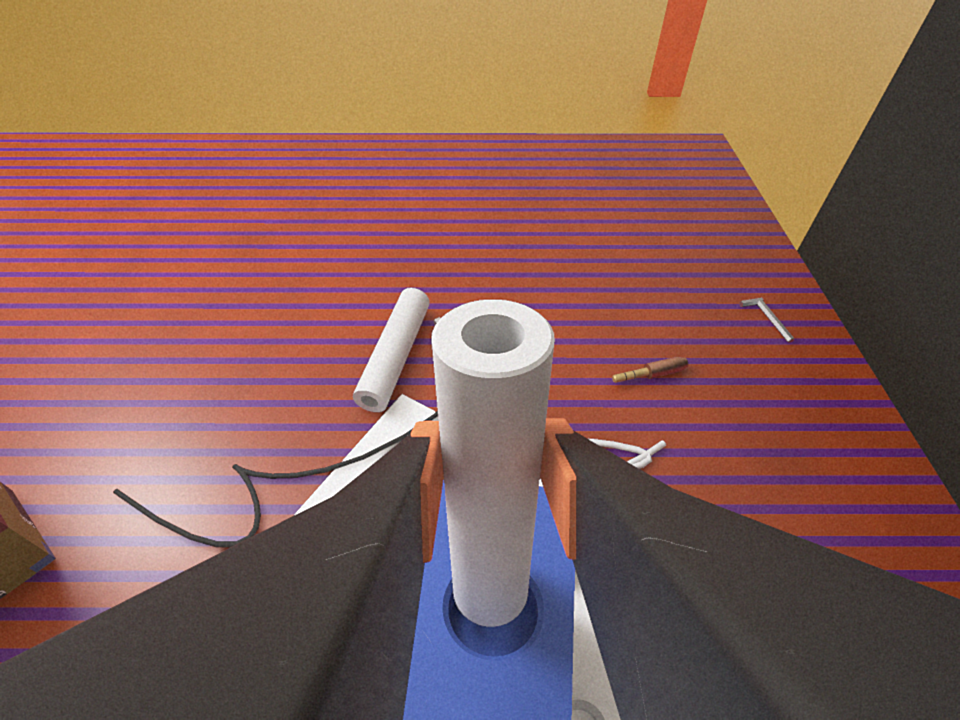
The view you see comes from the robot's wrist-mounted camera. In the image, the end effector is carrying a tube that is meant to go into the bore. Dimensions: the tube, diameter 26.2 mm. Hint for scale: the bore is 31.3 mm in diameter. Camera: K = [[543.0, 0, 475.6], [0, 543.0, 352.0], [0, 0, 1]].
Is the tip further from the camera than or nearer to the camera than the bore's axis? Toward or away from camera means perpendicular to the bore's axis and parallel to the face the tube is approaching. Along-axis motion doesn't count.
further
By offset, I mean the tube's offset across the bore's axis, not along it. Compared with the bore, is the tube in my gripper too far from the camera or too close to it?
It's too far from the camera.
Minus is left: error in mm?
-1.5 mm
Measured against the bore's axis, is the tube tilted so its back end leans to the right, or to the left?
left
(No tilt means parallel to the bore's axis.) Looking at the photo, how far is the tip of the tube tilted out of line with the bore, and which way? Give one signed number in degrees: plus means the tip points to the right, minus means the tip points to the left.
2°
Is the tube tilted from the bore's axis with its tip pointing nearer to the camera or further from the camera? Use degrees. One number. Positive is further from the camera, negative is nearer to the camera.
1
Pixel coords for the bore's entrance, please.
[493, 605]
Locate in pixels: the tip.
[490, 588]
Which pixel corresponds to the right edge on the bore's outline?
[538, 611]
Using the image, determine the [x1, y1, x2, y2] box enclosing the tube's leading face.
[453, 553, 527, 626]
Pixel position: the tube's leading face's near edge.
[486, 626]
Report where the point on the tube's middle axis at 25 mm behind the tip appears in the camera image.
[490, 551]
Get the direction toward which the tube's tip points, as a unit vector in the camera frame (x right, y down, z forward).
[0.01, 0.76, 0.65]
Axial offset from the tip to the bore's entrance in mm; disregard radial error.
1.6 mm
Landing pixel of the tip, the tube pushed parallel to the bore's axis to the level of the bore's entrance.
[490, 590]
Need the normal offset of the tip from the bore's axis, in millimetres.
5.6 mm
